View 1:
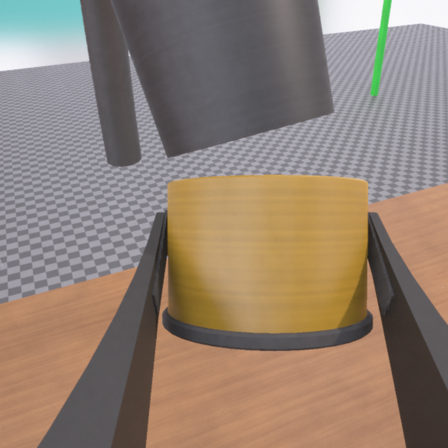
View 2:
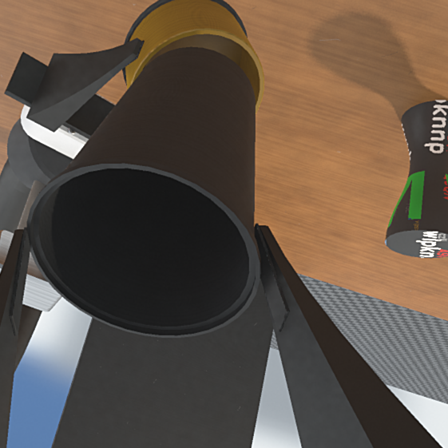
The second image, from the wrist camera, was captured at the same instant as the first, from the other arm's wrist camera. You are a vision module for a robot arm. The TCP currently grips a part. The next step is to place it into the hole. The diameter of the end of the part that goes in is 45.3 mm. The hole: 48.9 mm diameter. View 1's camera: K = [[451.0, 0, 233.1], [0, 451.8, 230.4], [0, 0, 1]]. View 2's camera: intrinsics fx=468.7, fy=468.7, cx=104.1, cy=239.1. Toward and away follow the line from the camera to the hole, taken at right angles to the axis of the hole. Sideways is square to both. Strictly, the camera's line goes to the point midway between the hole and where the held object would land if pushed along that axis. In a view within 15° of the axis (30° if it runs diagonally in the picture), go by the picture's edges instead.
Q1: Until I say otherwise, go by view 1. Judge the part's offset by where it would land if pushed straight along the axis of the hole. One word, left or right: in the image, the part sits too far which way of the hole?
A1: left
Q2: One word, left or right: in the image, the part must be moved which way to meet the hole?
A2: right
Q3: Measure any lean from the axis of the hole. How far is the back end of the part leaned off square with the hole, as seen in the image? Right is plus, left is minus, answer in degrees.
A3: -14°
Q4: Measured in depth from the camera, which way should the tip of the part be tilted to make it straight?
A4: Toward the camera
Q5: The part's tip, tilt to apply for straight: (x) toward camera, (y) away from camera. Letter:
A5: x
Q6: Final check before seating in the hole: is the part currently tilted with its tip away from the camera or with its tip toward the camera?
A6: It is tilted with its tip 10° away from the camera.
